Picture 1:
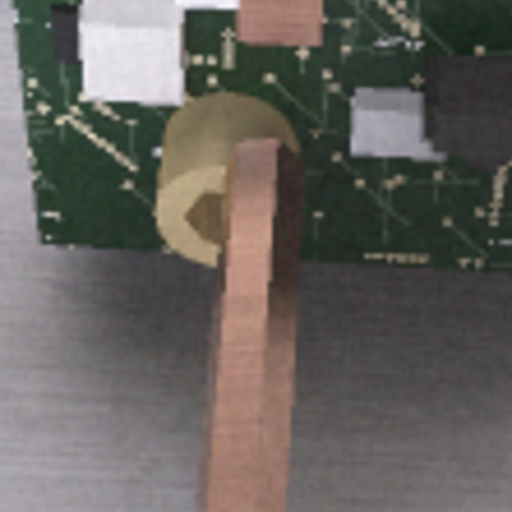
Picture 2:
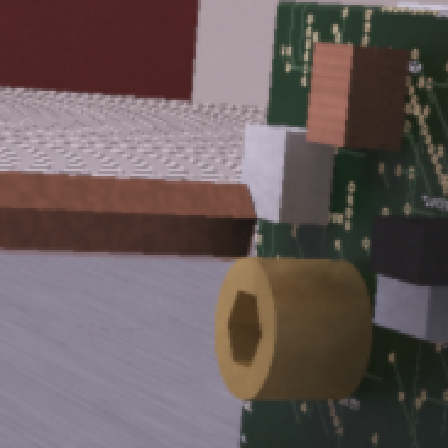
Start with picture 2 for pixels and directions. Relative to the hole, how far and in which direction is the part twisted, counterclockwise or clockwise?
It's twisted 13° counterclockwise.
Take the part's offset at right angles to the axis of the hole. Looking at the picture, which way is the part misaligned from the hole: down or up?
Up
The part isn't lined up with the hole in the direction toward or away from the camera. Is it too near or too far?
Too near
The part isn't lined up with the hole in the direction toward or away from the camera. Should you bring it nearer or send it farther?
Farther
